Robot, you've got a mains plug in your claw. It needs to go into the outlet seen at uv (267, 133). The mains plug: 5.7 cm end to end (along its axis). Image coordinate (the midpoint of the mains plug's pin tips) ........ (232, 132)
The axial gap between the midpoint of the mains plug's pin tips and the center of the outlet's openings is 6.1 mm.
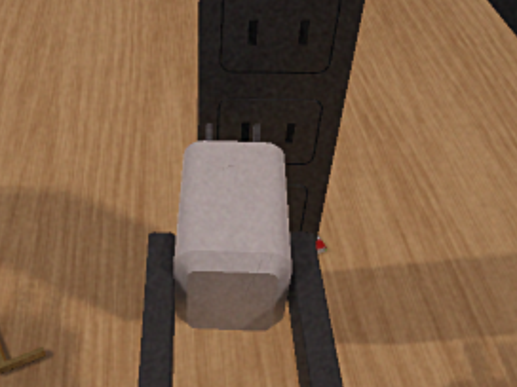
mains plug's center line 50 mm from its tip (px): (231, 276)
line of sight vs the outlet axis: 36.9°
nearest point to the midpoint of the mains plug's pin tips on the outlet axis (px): (269, 146)
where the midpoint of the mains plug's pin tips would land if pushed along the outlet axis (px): (232, 119)

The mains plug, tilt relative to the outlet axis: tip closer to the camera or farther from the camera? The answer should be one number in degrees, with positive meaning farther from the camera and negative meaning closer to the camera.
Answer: -2.0

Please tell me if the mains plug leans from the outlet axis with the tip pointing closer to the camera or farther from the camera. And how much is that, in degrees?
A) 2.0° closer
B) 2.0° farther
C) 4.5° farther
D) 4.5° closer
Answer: A

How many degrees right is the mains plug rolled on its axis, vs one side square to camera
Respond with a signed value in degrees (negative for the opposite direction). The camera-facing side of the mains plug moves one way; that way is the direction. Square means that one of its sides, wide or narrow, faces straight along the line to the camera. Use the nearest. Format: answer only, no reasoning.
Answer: 2.0

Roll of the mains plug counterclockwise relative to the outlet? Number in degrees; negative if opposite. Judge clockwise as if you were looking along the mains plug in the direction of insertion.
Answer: 0.2

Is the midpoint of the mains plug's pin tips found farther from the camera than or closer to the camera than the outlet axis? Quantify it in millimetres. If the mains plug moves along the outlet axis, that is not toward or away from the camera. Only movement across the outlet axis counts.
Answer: closer, 5.8 mm

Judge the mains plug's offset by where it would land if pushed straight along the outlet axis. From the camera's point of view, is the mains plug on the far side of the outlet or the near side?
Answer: The near side

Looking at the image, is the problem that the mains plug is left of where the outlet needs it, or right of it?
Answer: It's left of it.

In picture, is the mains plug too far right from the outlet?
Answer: No
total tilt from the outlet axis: 2.8°
